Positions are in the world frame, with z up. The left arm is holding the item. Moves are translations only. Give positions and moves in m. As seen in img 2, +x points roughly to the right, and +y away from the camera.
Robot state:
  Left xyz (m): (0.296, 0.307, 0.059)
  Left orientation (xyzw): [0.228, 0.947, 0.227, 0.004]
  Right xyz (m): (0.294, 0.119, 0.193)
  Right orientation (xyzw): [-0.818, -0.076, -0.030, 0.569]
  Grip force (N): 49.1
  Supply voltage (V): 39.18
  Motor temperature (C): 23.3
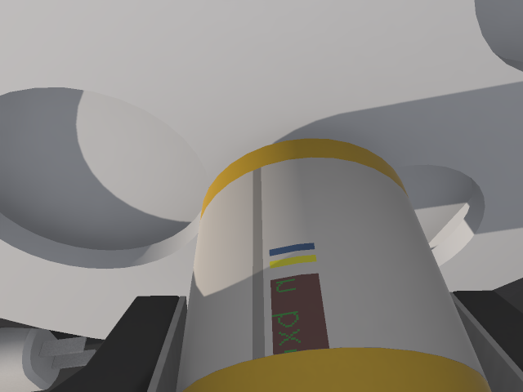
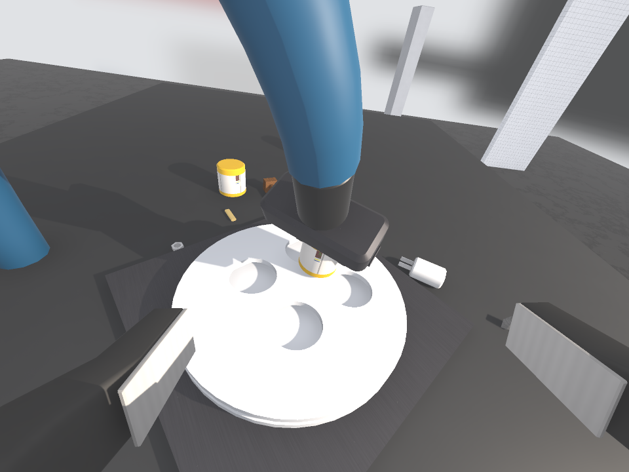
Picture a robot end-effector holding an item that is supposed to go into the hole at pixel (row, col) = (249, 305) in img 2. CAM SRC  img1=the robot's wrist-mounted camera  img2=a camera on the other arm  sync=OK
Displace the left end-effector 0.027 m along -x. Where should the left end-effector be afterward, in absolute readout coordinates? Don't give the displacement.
(0.269, 0.307, 0.059)
